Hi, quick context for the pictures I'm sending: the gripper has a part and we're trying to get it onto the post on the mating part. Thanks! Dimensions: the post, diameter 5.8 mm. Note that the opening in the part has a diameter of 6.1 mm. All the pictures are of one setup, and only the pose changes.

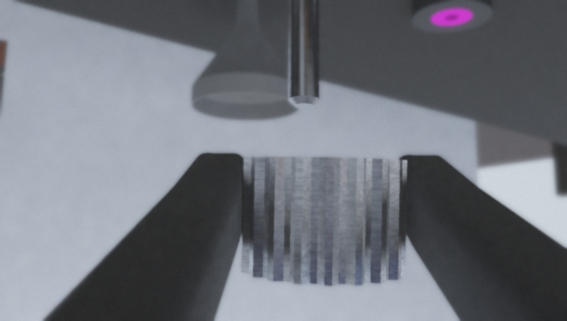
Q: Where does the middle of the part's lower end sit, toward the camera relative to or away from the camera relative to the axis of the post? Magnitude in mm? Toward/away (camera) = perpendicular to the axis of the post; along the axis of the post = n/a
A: toward, 2.2 mm
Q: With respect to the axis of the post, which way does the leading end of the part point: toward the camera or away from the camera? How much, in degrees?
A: toward, 9°
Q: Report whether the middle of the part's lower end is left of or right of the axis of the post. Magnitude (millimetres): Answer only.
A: right, 3.6 mm
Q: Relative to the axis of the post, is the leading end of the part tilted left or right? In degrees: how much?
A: right, 1°
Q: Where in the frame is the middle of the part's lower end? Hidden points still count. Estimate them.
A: (323, 159)

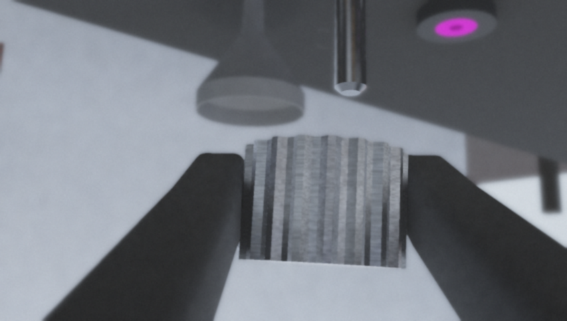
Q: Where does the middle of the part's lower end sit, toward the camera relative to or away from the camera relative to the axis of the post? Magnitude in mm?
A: away, 2.0 mm
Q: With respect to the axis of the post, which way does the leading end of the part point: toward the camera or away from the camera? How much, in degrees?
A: toward, 1°
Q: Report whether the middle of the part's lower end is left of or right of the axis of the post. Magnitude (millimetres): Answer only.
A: left, 4.4 mm
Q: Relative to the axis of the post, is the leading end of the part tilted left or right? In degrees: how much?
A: right, 2°
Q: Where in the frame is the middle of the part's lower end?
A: (325, 153)

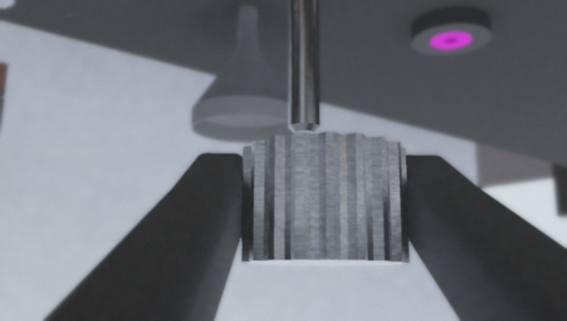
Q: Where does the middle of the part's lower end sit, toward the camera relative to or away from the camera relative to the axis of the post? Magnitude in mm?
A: toward, 1.1 mm
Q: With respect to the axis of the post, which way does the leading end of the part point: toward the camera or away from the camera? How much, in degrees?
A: 0°
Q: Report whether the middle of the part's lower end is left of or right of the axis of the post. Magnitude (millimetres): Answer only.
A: right, 3.4 mm
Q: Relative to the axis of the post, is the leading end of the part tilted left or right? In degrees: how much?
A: 0°
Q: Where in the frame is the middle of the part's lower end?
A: (323, 152)

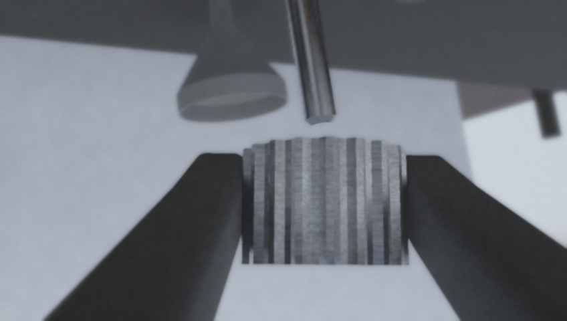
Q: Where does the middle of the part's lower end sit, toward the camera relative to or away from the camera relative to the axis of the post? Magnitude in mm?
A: away, 3.2 mm
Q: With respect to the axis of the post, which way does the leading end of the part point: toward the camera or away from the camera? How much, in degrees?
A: away, 3°
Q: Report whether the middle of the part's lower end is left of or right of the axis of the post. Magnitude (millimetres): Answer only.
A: left, 0.5 mm
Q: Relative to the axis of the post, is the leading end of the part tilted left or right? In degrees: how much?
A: right, 9°
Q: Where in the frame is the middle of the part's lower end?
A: (323, 153)
